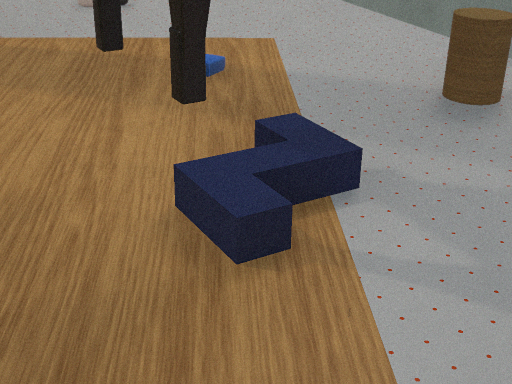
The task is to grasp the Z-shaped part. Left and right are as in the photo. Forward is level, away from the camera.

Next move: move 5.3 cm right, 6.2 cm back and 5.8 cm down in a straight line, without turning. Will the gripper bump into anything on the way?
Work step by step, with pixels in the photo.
Path of the gripper's tip: [145, 70] to [271, 270]
Height above the table: 5.7 cm to 0.0 cm
After 6.7 cm, a finger hits the Z-shaped part at [177, 164].
Answer: Yes
